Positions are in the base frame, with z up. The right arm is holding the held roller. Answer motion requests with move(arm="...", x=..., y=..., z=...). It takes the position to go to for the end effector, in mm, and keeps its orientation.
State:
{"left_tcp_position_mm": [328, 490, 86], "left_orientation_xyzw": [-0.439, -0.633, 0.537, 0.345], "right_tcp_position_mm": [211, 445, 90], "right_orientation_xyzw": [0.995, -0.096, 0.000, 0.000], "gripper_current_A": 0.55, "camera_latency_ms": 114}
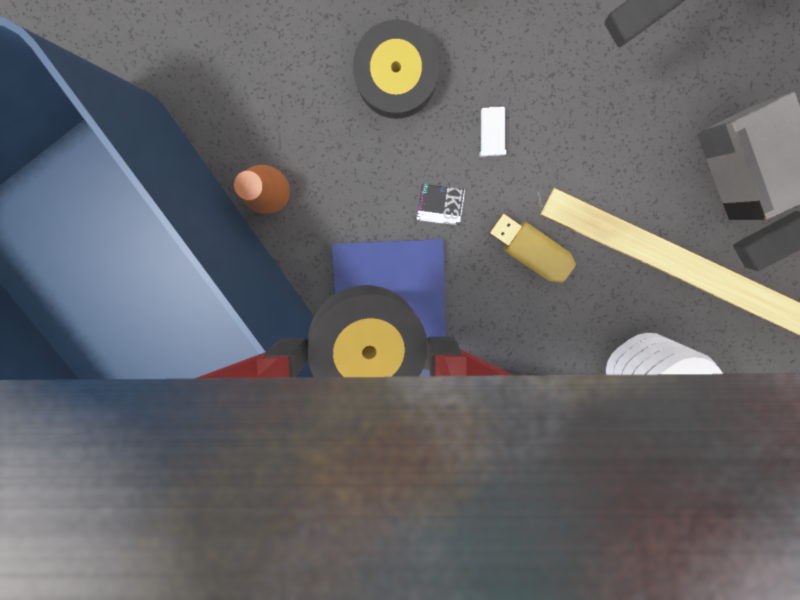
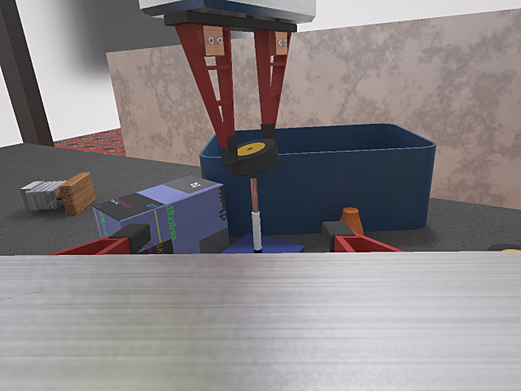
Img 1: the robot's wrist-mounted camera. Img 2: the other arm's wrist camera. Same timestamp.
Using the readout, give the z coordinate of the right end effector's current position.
90
